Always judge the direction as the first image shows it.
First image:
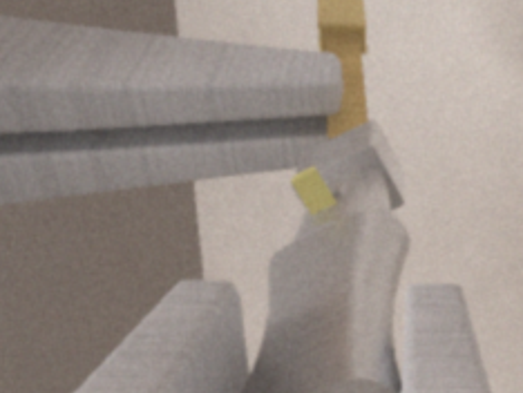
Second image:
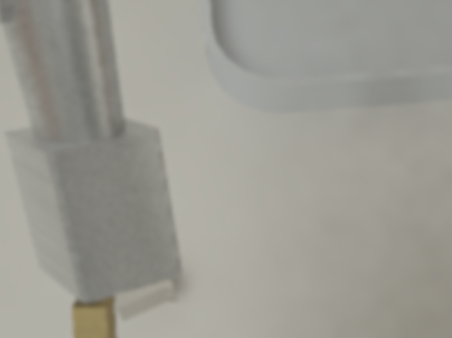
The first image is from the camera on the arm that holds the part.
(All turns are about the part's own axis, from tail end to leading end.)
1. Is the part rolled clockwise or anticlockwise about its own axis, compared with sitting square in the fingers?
Anticlockwise
